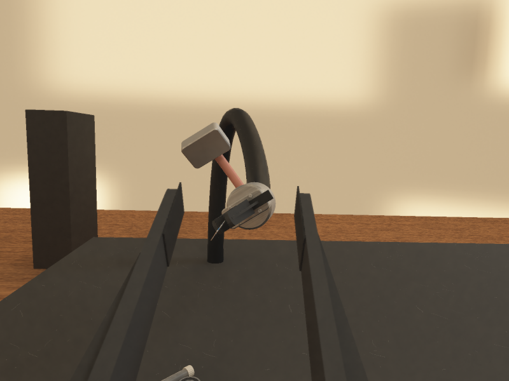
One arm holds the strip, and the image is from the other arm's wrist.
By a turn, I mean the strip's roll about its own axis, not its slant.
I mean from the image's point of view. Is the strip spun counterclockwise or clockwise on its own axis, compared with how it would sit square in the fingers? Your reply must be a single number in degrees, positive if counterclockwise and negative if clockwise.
25
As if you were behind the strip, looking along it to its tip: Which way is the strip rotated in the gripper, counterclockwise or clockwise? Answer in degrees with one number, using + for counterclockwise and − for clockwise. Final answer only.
-25
